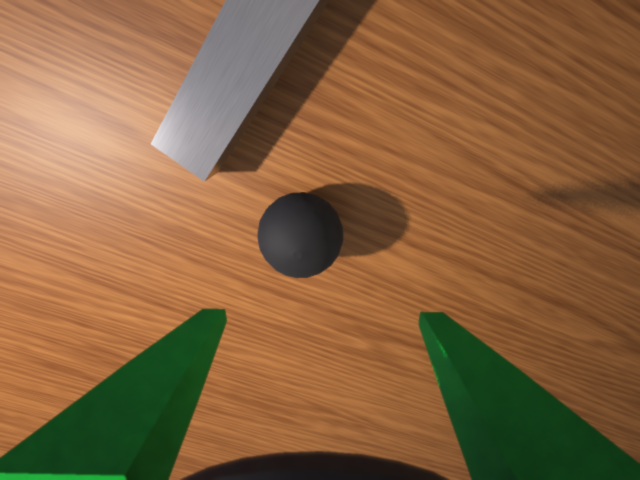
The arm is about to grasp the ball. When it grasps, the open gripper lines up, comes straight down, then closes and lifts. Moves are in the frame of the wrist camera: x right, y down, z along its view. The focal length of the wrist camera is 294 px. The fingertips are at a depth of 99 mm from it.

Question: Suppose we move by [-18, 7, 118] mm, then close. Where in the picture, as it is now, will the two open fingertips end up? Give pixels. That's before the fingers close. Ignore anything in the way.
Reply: [252, 282] and [340, 284]

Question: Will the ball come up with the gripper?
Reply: No.

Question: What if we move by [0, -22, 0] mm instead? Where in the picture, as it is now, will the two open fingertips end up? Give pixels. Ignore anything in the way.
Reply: [226, 248] and [419, 251]

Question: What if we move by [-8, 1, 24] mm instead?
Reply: [225, 303] and [379, 305]

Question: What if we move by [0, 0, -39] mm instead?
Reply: [164, 363] and [485, 368]

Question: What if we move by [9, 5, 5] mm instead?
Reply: [256, 323] and [440, 326]

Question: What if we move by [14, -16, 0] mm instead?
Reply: [266, 266] and [460, 269]

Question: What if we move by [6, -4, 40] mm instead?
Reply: [265, 284] and [402, 286]

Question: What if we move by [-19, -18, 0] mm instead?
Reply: [169, 261] and [361, 263]

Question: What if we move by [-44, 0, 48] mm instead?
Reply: [168, 290] and [297, 291]
